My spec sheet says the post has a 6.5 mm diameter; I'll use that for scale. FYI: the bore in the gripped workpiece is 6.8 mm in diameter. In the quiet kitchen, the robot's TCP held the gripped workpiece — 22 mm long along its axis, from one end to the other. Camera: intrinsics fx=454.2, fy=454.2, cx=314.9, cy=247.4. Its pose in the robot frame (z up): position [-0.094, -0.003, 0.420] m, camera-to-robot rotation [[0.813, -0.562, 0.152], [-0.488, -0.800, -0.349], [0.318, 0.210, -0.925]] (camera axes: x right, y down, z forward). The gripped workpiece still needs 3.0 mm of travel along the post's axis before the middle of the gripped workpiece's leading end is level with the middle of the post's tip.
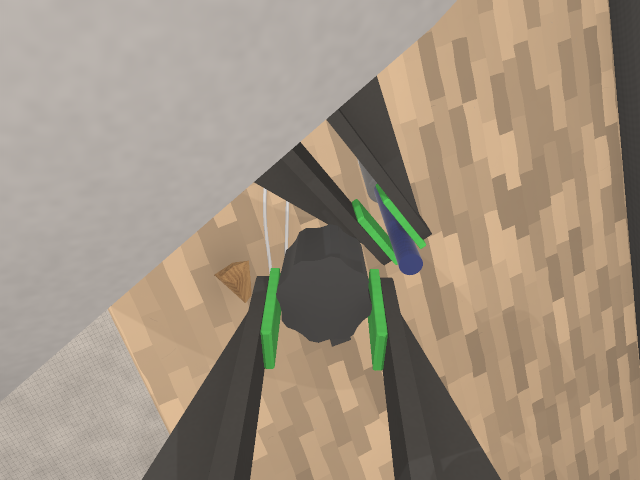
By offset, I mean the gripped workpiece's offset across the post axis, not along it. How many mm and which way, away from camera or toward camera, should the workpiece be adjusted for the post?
8 mm away from the camera.
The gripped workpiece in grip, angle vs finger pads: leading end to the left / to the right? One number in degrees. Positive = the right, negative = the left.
0.0
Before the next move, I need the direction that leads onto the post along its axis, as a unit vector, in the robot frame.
[0.39, 0.05, -0.92]
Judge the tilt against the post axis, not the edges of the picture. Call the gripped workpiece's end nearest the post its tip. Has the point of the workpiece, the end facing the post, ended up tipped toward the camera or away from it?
Away from it
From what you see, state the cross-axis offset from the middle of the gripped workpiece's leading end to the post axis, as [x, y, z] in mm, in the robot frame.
[17.7, -13.4, 6.9]
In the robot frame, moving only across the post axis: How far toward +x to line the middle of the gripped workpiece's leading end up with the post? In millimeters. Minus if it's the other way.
18
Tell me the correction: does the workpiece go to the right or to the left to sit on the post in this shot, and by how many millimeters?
To the right, 22 millimeters
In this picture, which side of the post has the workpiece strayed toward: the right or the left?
It has strayed toward the left.
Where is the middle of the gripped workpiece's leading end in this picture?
(324, 261)
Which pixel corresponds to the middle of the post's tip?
(410, 264)
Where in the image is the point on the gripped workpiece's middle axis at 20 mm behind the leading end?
(324, 297)
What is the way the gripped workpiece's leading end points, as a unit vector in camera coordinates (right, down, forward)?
[0.02, -0.36, 0.93]
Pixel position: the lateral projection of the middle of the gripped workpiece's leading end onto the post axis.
(413, 270)
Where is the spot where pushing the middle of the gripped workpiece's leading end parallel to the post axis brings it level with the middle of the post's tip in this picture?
(324, 256)
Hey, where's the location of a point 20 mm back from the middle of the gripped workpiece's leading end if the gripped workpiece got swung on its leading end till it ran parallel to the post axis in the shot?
(326, 305)
